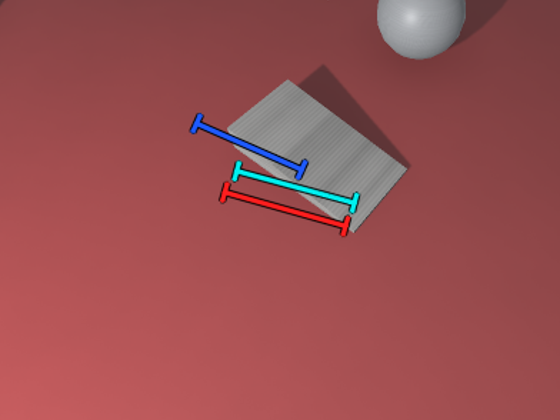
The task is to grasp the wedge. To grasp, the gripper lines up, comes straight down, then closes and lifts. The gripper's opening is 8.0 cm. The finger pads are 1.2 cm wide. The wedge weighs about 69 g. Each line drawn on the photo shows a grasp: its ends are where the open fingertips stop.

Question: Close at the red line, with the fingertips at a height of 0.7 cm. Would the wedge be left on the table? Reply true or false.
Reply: true
